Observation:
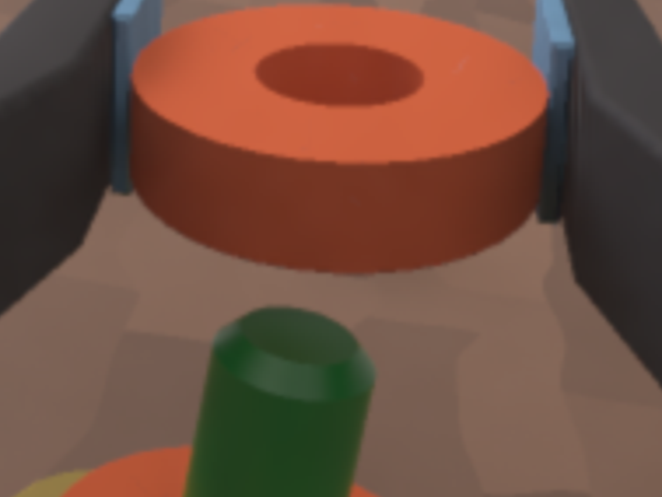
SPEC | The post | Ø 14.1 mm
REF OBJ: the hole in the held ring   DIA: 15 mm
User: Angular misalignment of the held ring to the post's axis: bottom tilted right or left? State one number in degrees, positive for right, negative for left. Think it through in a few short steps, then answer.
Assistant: Bottom at (334, 173)
10 mm back along its center line: (339, 68)
If it were straight, that would be at (356, 67)
The difference has a component of 16.1 px left
At about 11.37 px/mm, that's 16.1 / 11.37 = 1.4 mm
Its back end leans asin(1.4 / 10) = 8° that way, so its bottom points right
=> 8
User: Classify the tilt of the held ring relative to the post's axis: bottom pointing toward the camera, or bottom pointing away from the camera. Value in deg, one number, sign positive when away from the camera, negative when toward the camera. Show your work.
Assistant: Bottom at (334, 173)
10 mm back along its center line: (339, 68)
If it were straight, that would be at (356, 67)
The difference has a component of 3.1 px toward the camera
At about 3.16 px/mm, that's 3.1 / 3.16 = 1.0 mm
Its back end leans asin(1.0 / 10) = 6° that way, so its bottom points away from the camera
=> 6
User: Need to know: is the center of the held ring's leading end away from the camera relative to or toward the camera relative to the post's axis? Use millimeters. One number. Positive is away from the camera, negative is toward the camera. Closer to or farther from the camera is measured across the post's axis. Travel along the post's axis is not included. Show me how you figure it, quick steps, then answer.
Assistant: Bottom at (334, 173), post at (299, 334)
Gap along the axis ≈ 10.9 mm
Pushed straight on, it lands at (311, 287)
Its miss has a component of 48.2 px away from the camera
Scale that way ≈ 5.01 px/mm
Offset = 48.2 / 5.01 = 9.6 mm
=> 9.6
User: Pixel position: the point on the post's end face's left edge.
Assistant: (240, 321)
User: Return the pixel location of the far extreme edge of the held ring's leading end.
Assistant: (347, 96)
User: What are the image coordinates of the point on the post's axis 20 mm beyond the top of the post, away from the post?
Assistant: (345, 109)
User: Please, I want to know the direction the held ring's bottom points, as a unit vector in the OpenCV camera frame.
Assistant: [-0.04, 0.97, 0.23]
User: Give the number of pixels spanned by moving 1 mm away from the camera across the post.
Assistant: 5.4
